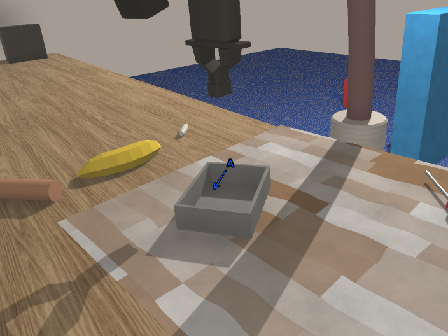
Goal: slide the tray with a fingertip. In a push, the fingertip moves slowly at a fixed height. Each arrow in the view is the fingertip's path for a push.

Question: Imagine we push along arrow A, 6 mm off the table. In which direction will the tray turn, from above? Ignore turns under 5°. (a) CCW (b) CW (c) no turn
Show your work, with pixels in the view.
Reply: The push goes from (225, 170) to (214, 188).
In the view, it goes mostly down.
The center of mass is at (227, 198).
The push's line passes left of the center of mass.
Pushing down, left of the center of mass, turns it counterclockwise.
Answer: a
